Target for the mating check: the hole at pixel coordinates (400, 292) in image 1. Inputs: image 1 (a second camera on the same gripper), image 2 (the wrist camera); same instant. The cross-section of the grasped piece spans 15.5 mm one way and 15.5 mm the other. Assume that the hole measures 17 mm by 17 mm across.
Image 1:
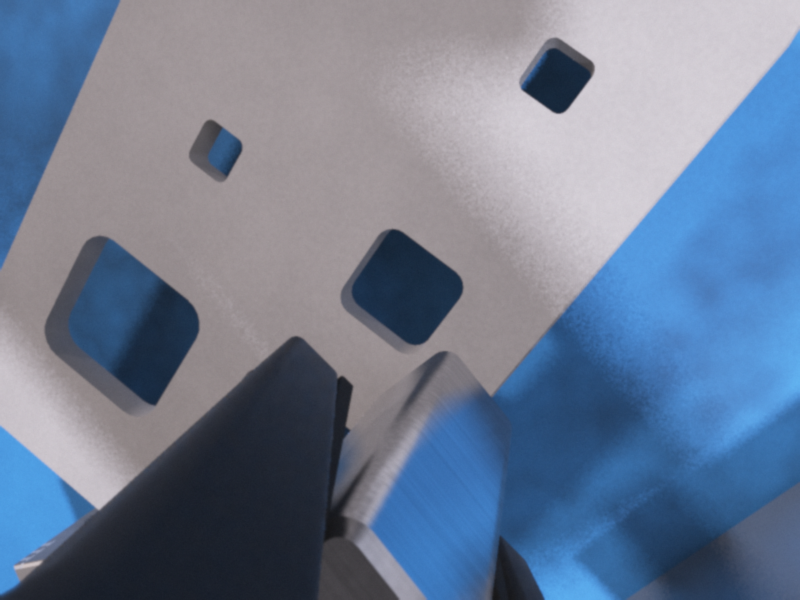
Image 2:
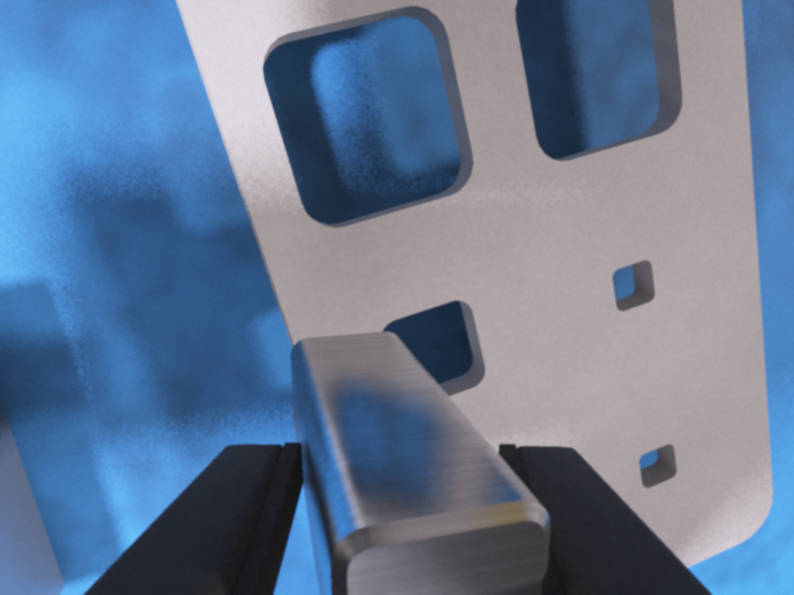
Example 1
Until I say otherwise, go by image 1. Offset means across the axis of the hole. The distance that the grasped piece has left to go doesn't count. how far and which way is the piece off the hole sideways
10 mm right
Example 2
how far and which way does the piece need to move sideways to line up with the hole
10 mm left
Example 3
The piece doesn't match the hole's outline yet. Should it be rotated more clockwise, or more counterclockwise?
It should be rotated more counterclockwise.
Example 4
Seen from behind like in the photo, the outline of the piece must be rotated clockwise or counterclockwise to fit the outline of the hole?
counterclockwise
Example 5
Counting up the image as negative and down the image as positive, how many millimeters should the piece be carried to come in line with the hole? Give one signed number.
-15 mm
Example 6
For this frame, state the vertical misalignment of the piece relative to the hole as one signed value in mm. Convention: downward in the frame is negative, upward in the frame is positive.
-15 mm
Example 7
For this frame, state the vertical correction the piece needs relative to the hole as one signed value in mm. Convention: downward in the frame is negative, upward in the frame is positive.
+15 mm
